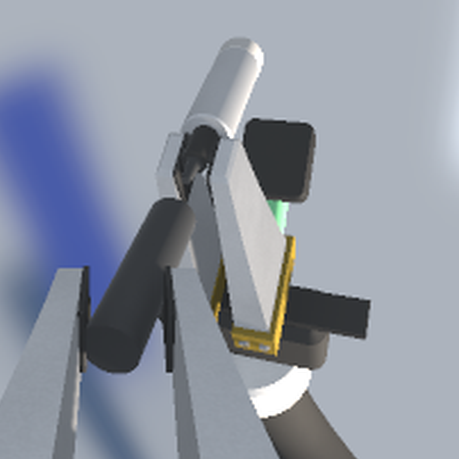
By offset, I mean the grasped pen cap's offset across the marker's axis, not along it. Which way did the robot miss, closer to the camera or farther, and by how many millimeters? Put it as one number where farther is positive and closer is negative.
+3.0 mm
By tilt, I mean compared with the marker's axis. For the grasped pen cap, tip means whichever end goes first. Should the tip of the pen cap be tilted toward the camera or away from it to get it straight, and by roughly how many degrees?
Toward the camera, 9°
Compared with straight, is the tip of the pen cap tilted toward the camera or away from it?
The tip is tilted 9° away from the camera.
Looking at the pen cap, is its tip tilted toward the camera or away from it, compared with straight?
away
